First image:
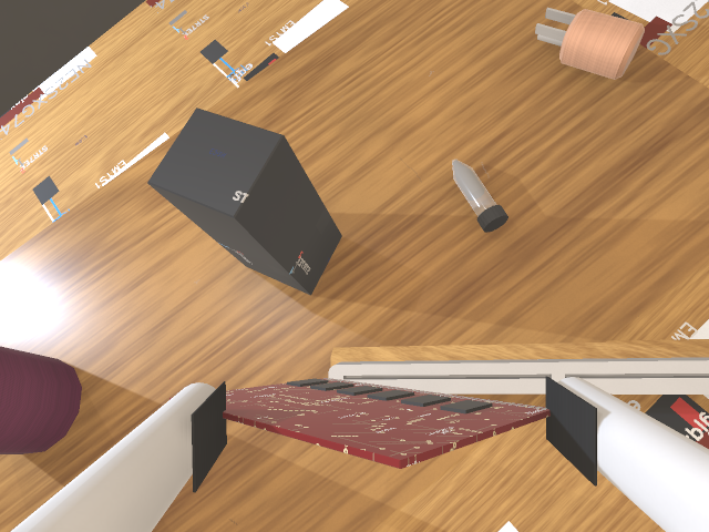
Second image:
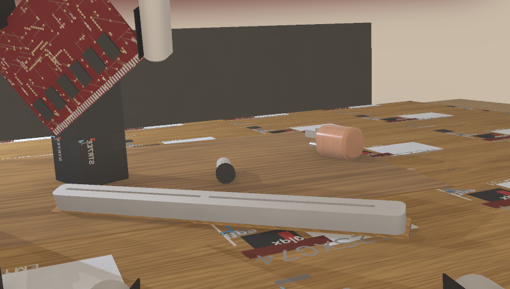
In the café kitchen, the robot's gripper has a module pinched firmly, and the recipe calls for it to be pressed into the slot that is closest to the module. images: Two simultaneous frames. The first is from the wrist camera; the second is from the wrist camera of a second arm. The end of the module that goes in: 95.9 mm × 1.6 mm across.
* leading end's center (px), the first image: x=418, y=392
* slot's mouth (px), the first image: x=442, y=377
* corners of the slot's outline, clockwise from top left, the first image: x=347, y=375, x=546, y=374, x=546, y=378, x=347, y=379
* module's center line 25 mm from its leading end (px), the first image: x=369, y=401
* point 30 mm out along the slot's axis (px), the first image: x=440, y=387
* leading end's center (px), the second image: x=99, y=98
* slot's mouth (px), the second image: x=130, y=192
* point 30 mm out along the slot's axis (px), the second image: x=118, y=149
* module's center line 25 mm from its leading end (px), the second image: x=70, y=63
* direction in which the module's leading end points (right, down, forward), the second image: [0.61, 0.77, 0.16]
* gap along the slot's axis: 62 mm
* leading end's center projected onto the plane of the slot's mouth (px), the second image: x=125, y=188
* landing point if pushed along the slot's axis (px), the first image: x=429, y=369
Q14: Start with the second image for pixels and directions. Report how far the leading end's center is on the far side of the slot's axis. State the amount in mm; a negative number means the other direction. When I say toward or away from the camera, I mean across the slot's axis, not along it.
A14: 7
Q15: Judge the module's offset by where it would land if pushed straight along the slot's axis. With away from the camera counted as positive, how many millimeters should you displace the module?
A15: -7 mm
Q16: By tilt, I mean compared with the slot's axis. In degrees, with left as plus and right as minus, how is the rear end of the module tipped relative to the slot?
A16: +24°
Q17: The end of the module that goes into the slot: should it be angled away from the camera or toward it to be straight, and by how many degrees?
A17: Away from the camera, 23°
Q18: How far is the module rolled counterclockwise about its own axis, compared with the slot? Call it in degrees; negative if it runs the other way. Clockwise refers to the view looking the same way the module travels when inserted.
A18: -1
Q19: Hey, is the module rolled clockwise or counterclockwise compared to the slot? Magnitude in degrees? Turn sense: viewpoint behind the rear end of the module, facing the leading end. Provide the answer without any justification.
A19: 1° clockwise
